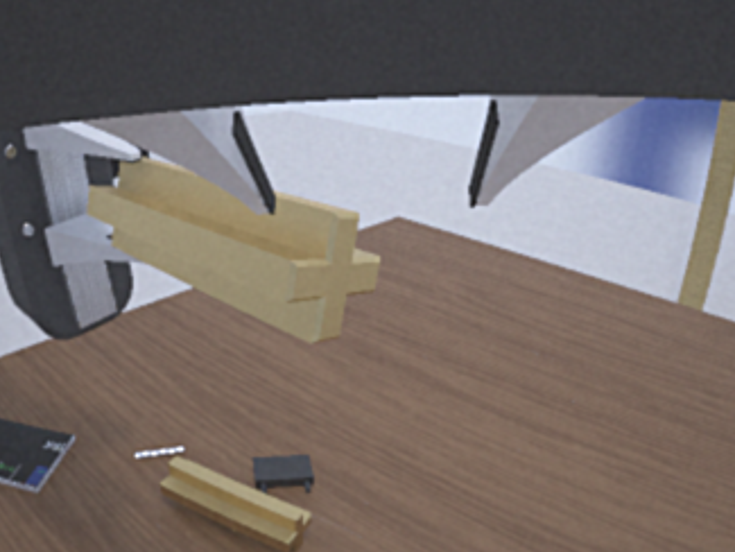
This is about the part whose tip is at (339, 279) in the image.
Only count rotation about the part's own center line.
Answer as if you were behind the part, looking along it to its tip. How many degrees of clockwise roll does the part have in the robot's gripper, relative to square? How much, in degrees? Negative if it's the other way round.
-19
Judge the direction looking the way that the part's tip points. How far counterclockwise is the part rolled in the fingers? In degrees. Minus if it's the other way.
19
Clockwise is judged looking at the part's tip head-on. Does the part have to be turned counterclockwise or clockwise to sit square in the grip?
counterclockwise
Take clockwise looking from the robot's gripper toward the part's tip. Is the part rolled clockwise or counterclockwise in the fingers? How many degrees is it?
19° counterclockwise
